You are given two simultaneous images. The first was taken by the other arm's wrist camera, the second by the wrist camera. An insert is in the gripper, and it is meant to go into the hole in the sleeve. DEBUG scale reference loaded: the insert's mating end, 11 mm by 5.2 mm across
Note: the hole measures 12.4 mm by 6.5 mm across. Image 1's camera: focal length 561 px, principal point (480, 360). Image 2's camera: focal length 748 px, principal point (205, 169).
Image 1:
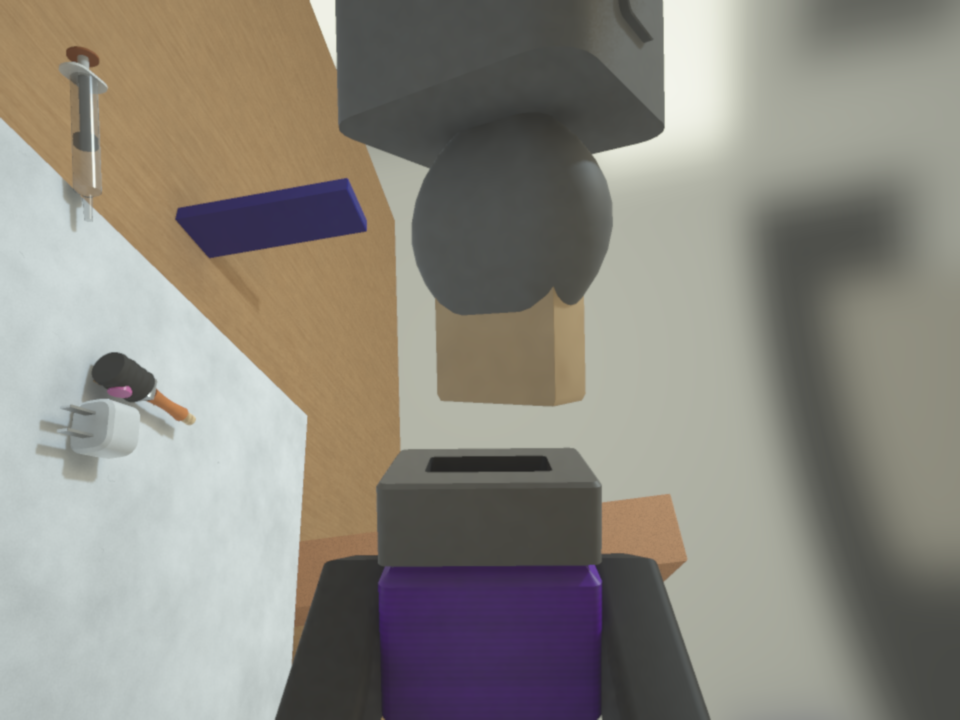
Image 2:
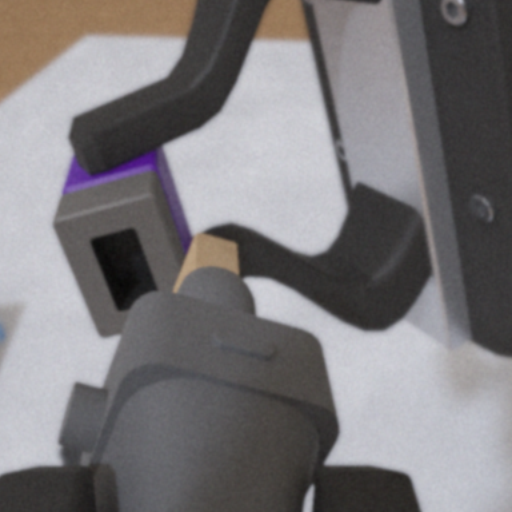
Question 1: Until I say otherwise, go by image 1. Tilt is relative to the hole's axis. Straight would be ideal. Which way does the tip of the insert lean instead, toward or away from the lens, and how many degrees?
Toward the lens, 2°
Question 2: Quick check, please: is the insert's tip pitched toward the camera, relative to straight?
Yes
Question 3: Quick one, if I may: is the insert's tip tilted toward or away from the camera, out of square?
Toward
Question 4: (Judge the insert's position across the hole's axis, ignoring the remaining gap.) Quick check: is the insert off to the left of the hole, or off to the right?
It's off to the right.
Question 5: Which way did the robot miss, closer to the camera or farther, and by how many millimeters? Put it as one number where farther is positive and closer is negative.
-10.9 mm
